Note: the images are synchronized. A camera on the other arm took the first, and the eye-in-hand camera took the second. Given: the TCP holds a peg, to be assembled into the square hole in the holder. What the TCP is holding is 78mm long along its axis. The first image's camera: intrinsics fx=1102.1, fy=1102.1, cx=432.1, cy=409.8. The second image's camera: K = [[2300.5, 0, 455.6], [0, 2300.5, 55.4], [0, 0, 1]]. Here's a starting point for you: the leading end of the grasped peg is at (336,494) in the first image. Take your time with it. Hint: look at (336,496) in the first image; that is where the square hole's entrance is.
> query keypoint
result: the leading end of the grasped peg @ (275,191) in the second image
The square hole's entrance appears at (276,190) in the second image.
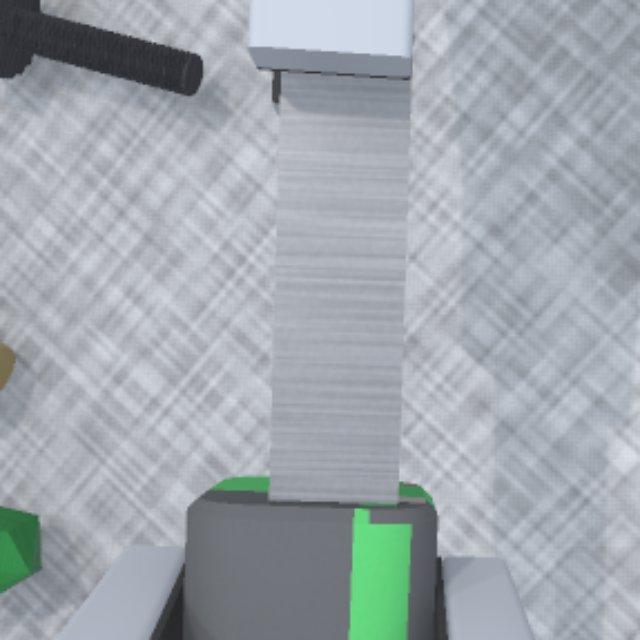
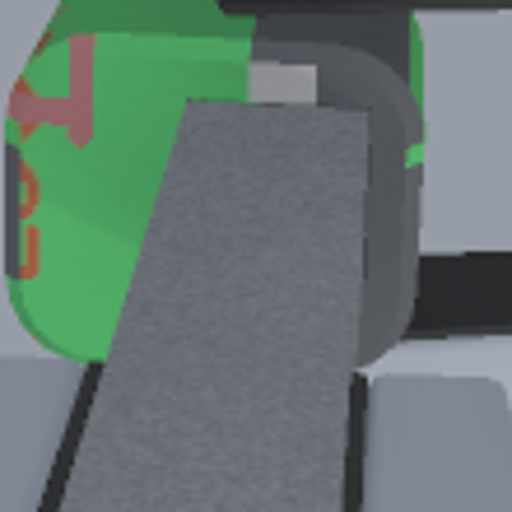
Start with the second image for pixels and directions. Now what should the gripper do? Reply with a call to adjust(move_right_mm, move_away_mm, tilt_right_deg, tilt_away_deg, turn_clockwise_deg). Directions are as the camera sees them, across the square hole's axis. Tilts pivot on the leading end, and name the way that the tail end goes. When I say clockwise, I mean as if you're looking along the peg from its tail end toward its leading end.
adjust(0.1, 0.0, 0, 0, 0)
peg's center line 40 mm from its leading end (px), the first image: (347,151)
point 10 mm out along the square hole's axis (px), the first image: (339,411)
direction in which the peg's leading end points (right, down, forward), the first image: [-0.03, 1.00, 0.04]
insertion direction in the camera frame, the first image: [-0.04, 1.00, 0.04]
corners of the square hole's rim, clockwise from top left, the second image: (186,98), (372,107), (364,279), (182,271)
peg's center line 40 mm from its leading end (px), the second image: (234,421)
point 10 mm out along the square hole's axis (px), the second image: (268,237)
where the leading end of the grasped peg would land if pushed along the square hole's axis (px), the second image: (275,190)
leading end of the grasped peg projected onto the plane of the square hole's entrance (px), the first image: (336,496)
